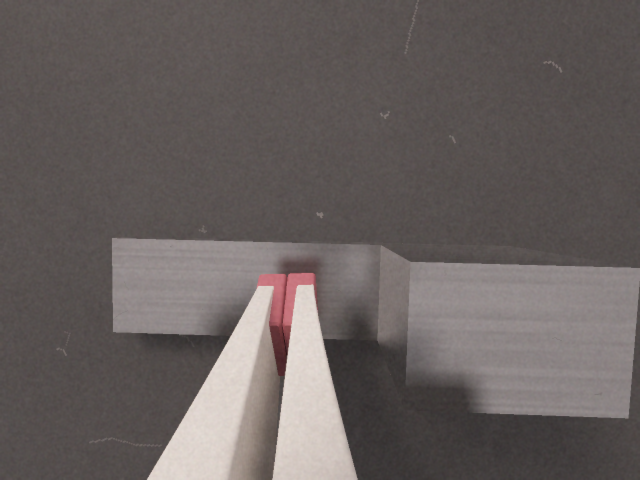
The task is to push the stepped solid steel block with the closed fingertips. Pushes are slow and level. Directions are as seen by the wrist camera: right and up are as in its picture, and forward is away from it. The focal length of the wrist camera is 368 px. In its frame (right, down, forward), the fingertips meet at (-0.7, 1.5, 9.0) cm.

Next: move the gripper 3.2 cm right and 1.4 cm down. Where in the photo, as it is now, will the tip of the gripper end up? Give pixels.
(423, 358)

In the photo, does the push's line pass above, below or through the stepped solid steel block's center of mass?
Below it

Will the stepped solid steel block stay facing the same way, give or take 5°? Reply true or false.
false

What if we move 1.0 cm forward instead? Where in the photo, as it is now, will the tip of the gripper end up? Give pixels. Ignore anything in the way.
(293, 294)
